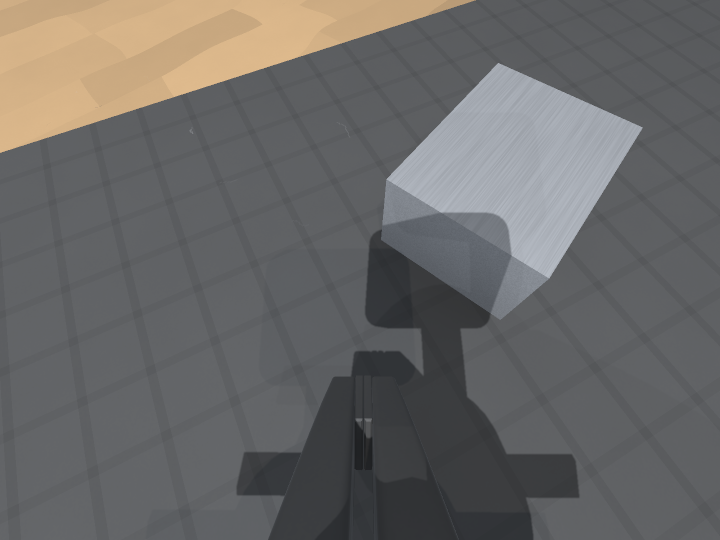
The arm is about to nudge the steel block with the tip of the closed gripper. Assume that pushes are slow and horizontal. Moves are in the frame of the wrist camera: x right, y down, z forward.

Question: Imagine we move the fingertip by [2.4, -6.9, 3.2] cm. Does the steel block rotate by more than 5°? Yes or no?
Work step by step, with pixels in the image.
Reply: The push goes from [363, 397] to [424, 190].
In the image, it goes mostly up.
The center of mass is at [499, 189]. Projected to the push's height, it's at [504, 179].
The push's line passes left of the center of mass.
Pushing up, left of the center of mass, turns it clockwise.
Answer: Yes

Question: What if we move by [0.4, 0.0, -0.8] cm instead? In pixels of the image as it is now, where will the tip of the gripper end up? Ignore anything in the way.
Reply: [376, 408]

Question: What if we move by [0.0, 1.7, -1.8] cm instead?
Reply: [364, 494]
